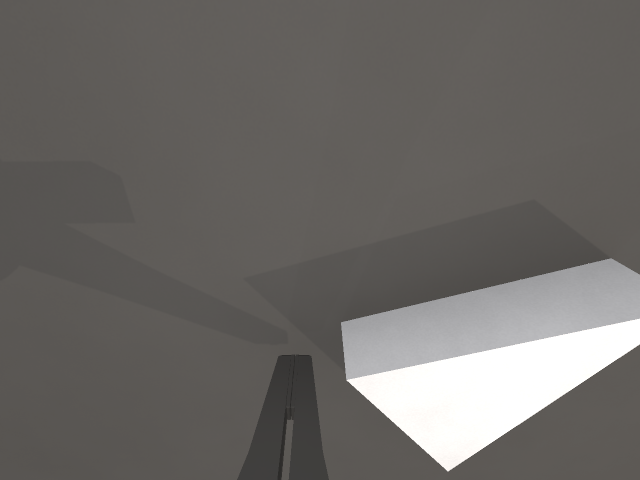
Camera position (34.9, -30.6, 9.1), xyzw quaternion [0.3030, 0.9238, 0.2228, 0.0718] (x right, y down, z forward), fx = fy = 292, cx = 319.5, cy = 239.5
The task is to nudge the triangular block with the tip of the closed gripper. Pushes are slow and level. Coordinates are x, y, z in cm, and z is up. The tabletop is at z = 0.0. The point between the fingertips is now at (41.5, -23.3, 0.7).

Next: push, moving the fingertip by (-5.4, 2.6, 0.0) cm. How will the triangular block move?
It slides, and turns clockwise by about 20° (seen from above).

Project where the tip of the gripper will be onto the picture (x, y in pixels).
(443, 340)

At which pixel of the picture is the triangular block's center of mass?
(466, 364)

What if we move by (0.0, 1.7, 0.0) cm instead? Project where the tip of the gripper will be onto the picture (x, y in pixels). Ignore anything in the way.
(320, 382)
